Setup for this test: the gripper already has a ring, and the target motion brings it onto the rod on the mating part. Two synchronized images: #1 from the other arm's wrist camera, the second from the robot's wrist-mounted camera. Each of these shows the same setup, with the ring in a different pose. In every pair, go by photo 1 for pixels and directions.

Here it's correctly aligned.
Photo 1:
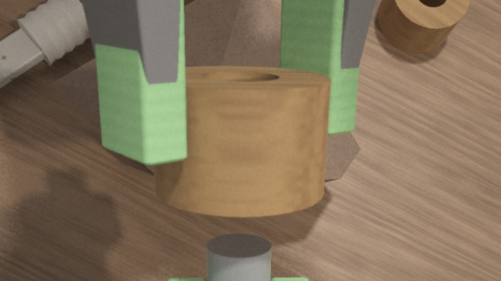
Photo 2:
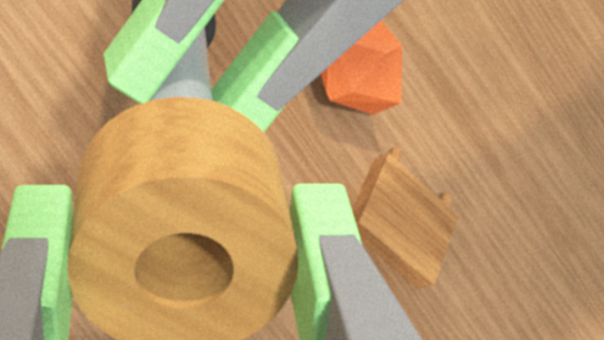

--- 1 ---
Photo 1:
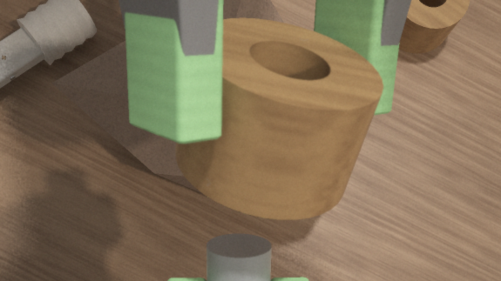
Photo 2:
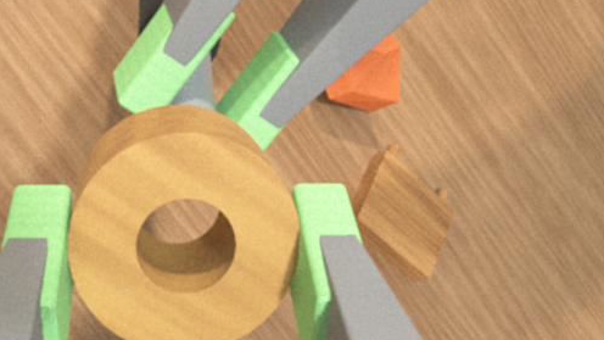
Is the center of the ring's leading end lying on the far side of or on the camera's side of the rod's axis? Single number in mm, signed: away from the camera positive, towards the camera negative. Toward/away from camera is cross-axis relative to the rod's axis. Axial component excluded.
-2.0
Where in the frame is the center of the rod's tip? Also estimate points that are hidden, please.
[239, 245]
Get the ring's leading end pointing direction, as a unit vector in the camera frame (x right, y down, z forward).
[-0.23, 0.74, 0.63]

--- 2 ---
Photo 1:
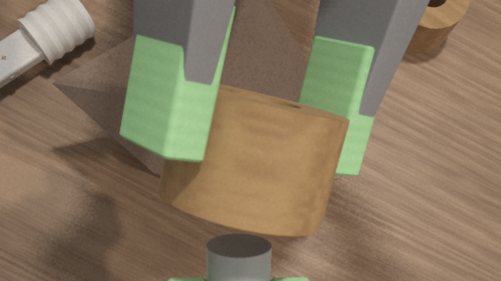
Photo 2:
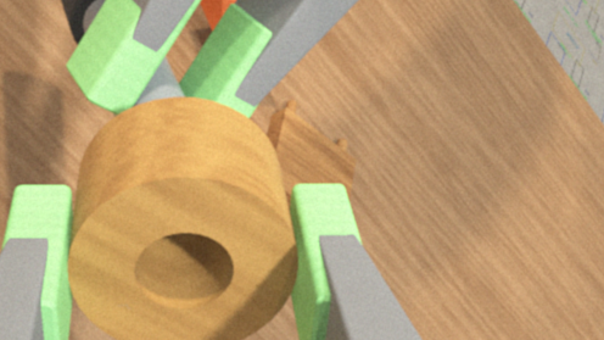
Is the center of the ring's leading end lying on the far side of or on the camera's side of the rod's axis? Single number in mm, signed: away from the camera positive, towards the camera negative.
-0.1
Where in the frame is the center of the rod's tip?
[239, 245]
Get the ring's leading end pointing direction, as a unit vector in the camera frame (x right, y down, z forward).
[-0.23, 0.93, 0.28]

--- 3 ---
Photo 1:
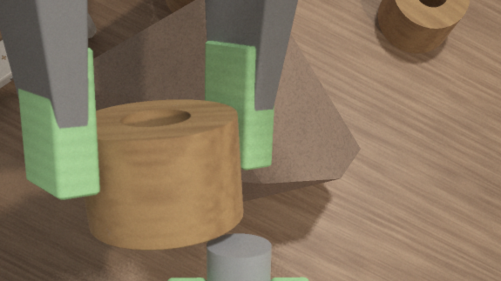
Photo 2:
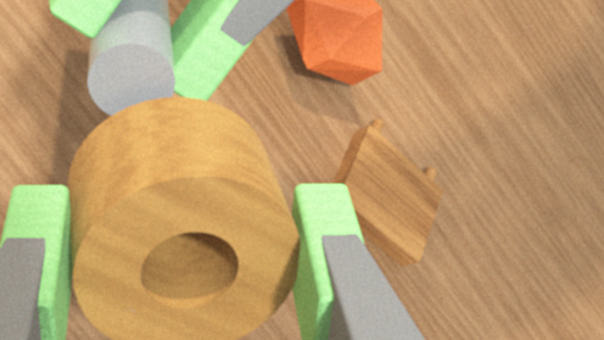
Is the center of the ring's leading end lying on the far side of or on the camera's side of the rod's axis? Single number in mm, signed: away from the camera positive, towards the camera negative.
11.2
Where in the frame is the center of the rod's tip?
[239, 245]
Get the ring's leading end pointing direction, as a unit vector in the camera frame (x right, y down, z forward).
[0.04, 0.90, 0.43]
